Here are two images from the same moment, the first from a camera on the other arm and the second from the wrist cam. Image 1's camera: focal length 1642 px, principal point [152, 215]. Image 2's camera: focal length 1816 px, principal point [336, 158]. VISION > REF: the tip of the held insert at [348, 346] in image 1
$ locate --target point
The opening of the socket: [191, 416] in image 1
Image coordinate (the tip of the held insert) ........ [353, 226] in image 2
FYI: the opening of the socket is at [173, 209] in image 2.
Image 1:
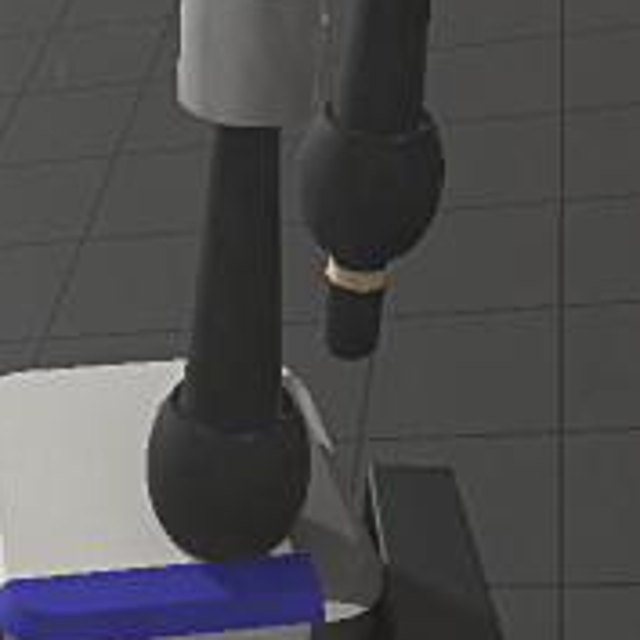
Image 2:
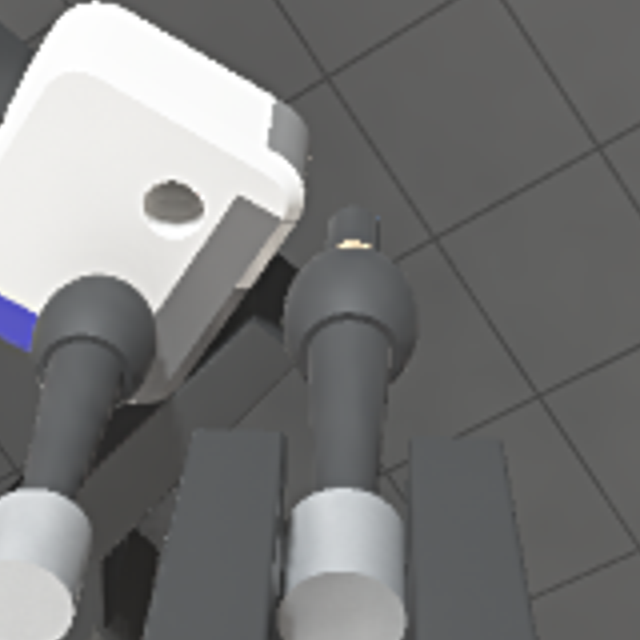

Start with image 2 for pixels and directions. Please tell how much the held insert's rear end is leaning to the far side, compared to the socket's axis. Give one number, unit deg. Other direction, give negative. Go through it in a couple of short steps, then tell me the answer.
If it were straight, the held insert would be seen about 28° from end-on
It's seen about 30° from end-on
Its rear end leans 30 - 28 = 2° to the far side, so its tip points to the near side
Final answer: 2

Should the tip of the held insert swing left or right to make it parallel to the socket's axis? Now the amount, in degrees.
Right, 1 degree

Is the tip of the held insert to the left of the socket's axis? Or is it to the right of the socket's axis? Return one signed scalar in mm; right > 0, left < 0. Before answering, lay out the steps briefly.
Tip at [353, 226], socket at [173, 209]
Gap along the axis ≈ 0.2 mm
Pushed straight in, it lands at [354, 225]
Its miss has a component of 181.0 px right
Scale that way ≈ 8.38 px/mm
Offset = 181.0 / 8.38 = 21.6 mm
Final answer: 21.6

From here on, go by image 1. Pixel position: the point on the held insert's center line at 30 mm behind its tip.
[380, 95]

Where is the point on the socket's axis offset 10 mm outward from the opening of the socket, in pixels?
[194, 333]

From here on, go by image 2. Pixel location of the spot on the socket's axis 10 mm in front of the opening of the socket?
[162, 250]

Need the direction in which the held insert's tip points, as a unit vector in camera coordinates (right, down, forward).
[0.02, -0.46, 0.89]

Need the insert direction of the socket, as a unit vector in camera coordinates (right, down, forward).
[0.04, -0.44, 0.90]

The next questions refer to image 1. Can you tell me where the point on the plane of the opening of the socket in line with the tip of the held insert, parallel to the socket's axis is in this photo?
[348, 348]
